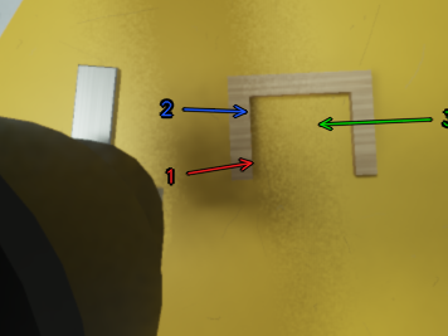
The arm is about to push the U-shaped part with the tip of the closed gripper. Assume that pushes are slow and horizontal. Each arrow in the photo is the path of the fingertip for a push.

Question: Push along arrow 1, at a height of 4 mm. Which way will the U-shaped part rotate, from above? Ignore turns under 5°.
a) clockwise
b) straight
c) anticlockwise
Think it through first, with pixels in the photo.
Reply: The push goes from [188, 173] to [251, 163].
In the photo, it goes mostly right.
The center of mass is at [300, 111].
The push's line passes below the center of mass.
Pushing right, below the center of mass, turns it counterclockwise.
Answer: c
